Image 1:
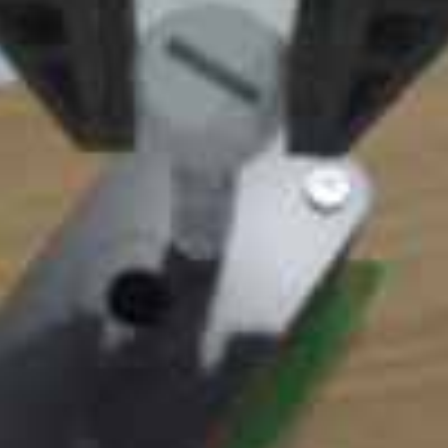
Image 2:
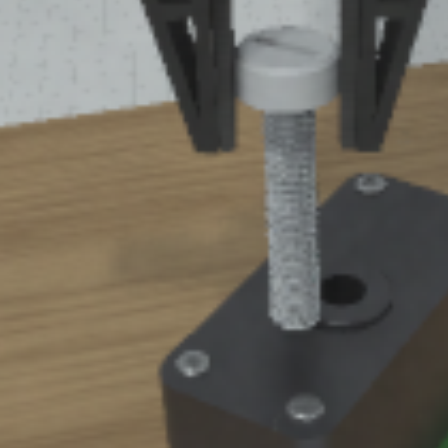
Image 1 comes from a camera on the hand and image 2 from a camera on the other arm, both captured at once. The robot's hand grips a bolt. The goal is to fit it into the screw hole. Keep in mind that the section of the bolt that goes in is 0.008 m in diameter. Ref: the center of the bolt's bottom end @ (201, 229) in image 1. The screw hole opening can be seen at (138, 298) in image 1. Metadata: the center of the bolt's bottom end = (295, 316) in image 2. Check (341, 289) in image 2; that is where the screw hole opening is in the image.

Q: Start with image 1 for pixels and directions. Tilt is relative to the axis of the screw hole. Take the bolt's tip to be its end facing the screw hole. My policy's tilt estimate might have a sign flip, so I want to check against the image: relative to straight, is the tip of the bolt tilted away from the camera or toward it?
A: The tip is tilted away from the camera.
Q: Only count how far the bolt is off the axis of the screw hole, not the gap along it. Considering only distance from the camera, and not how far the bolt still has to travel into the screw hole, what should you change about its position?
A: Move it closer to the camera
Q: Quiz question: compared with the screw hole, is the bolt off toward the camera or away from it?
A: Away from it
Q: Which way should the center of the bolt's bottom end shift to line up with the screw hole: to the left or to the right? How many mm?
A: 7.7 mm left
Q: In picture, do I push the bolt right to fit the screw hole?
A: No
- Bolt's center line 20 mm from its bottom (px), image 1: (205, 175)
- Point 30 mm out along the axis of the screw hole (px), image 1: (134, 208)
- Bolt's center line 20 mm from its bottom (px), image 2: (292, 212)
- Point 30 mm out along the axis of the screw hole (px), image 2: (339, 139)
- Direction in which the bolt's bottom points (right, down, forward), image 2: [0.02, 0.83, 0.56]
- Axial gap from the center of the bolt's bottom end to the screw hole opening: 1.9 mm
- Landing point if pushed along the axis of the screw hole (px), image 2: (296, 325)
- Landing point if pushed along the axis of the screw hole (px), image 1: (200, 235)
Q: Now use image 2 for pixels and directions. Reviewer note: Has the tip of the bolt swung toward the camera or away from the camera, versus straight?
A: The tip has swung 3° toward the camera.
